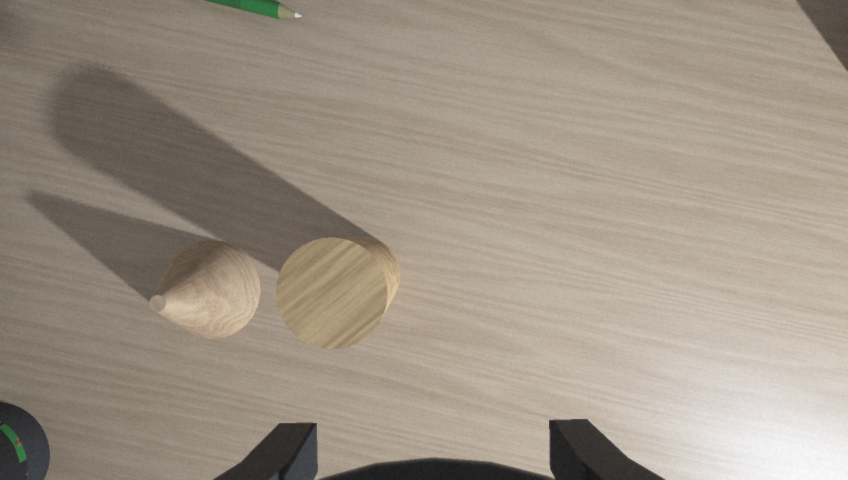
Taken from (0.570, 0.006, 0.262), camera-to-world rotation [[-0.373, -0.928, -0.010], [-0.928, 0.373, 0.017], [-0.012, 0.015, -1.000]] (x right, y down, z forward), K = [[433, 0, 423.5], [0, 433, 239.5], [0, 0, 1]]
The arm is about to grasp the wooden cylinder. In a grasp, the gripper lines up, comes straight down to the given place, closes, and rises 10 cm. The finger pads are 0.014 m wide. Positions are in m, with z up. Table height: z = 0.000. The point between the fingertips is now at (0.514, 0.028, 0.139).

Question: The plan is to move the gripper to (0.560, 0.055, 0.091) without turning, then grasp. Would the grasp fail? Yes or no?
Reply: Yes
